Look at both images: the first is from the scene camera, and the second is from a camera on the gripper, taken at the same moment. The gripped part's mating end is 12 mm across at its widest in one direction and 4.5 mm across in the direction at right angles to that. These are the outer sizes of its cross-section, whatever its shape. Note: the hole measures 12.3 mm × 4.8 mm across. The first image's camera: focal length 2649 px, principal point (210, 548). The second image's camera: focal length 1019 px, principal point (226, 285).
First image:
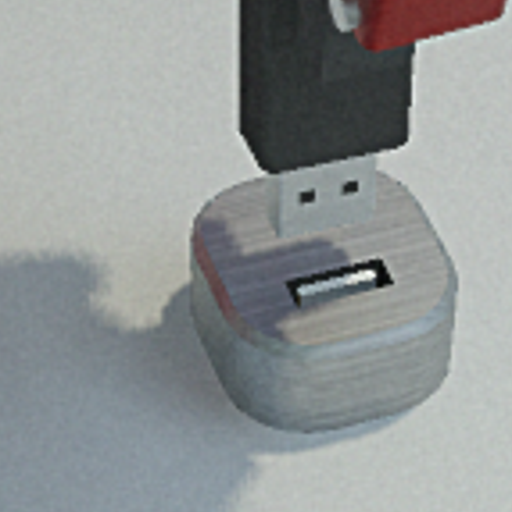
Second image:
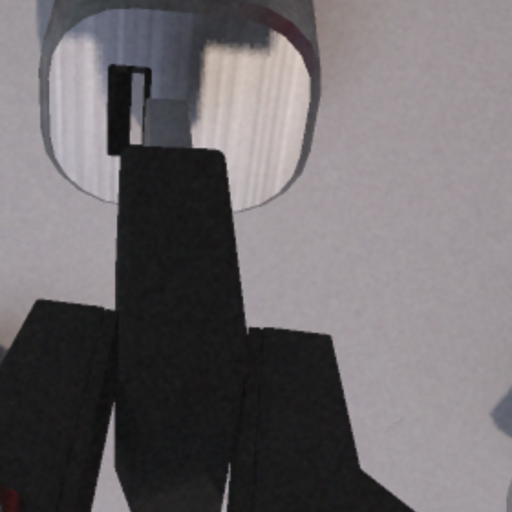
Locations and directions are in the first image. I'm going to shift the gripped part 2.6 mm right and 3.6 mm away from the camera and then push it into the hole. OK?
No. That move goes the wrong way. Tilt the gripped part's rear end 5 degrees toward the camera, pivoting on its tip. Move the gripped part 2.6 mm right and 3.6 mm toward the camera. Then push it straight in.

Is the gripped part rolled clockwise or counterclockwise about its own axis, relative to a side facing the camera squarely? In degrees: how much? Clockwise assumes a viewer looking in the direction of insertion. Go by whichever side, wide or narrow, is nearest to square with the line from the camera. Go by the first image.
Counterclockwise, 21 degrees

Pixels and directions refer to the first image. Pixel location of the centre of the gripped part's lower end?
(320, 219)

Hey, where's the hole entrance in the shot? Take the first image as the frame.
(339, 282)

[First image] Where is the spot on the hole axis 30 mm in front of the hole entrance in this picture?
(349, 92)

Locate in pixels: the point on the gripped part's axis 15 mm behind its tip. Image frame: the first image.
(323, 116)

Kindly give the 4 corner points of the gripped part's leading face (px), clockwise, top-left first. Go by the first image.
(266, 217), (361, 197), (375, 220), (279, 241)

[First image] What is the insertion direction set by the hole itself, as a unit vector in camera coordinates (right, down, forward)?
[0.00, 0.63, 0.78]

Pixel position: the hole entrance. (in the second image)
(128, 113)

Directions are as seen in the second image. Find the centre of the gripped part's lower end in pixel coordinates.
(163, 144)

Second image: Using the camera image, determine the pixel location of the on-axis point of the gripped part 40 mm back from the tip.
(179, 441)

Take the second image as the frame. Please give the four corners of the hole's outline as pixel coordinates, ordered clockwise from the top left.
(108, 63), (152, 67), (147, 158), (106, 155)

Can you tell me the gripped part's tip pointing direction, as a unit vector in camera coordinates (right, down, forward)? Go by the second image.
[-0.08, -0.70, 0.71]

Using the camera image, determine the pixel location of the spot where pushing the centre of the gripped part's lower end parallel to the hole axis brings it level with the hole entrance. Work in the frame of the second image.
(167, 108)

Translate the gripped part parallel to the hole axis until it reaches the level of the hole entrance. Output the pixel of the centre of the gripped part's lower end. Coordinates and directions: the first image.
(319, 260)
